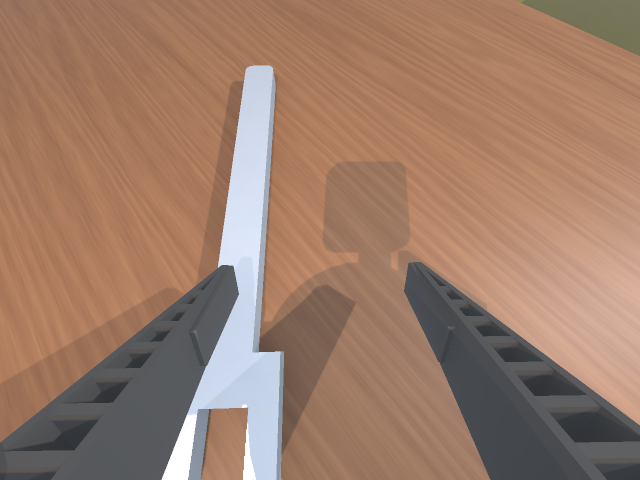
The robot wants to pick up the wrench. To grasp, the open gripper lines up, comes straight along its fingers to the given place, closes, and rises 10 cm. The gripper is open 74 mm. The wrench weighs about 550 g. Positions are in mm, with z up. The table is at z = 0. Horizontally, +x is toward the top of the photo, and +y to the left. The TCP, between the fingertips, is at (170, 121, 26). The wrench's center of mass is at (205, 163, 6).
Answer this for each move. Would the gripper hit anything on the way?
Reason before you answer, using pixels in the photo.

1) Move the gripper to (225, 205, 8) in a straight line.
Path of the gripper's tip: (321, 278) to (178, 196)
Height above the table: 26 mm to 8 mm
After 85 mm, a finger hits the wrench at (261, 224).
Answer: Yes
